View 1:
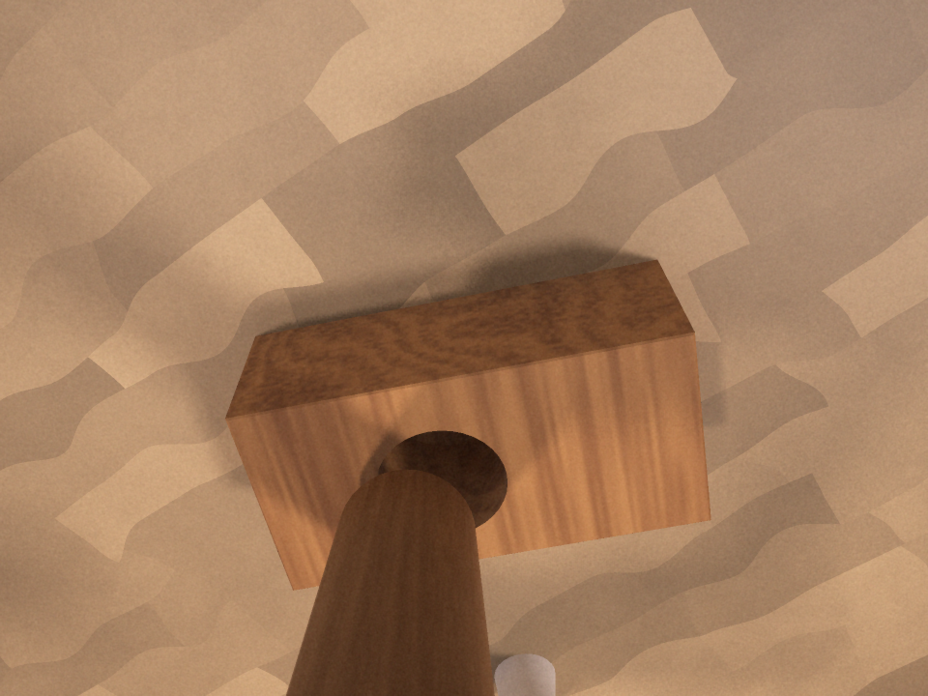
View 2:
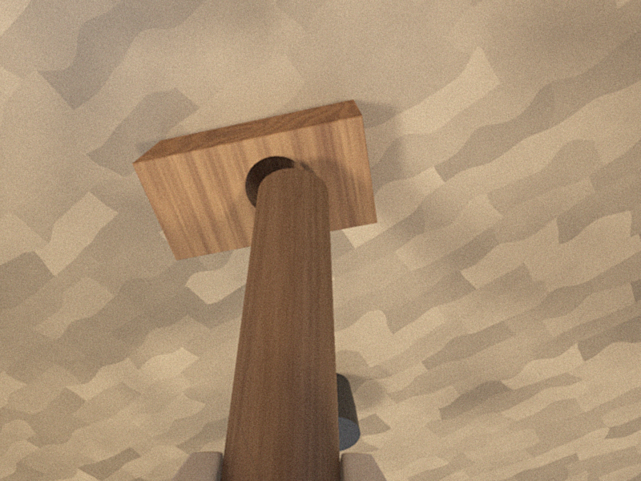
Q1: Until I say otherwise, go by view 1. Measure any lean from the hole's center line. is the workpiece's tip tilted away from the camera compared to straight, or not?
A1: yes
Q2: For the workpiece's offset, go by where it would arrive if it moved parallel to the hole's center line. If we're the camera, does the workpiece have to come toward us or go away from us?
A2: toward us
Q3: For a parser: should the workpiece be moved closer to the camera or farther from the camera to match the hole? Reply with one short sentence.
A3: It should be moved closer to the camera.
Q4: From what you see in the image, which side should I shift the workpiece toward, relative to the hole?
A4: The right
